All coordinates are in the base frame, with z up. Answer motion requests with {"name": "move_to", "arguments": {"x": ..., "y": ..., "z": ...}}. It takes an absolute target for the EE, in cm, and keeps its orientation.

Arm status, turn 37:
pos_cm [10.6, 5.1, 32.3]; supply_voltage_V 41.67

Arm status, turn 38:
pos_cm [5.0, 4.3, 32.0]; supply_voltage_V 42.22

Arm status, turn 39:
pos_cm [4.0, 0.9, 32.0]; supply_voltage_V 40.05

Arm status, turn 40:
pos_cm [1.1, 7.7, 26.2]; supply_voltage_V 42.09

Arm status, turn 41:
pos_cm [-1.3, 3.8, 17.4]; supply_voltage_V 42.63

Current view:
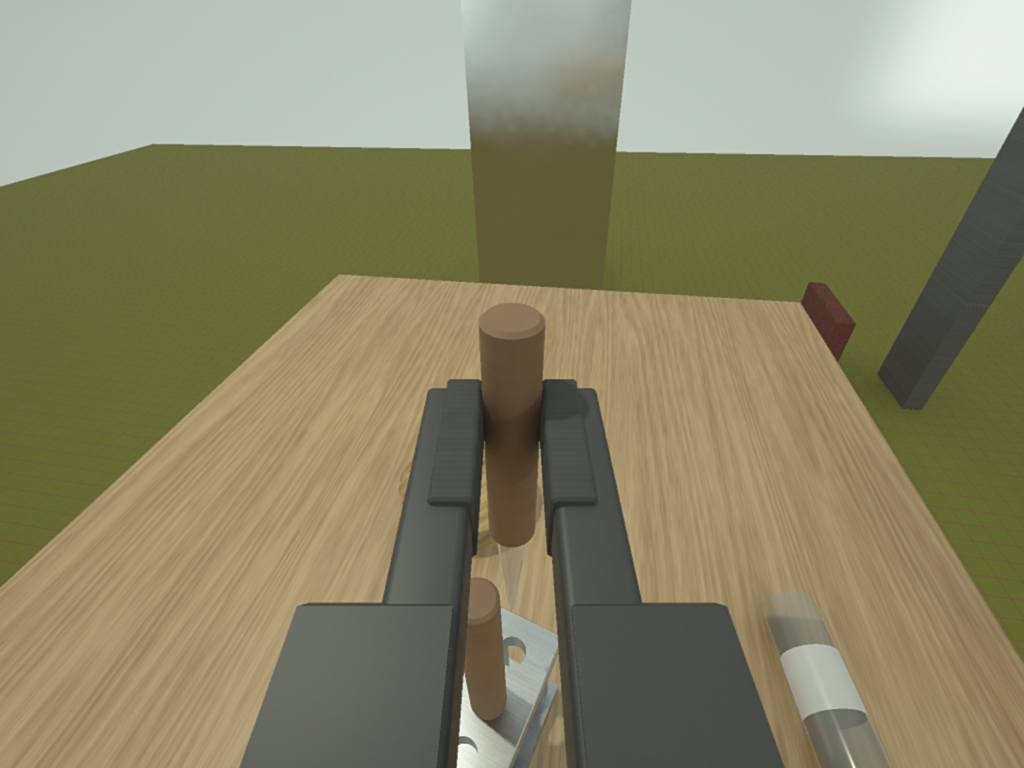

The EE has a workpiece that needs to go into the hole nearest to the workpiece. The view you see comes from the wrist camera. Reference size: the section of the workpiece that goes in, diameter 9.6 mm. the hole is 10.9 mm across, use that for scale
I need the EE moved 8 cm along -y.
{"name": "move_to", "arguments": {"x": -1.3, "y": -4.2, "z": 17.4}}
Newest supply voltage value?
42.63 V
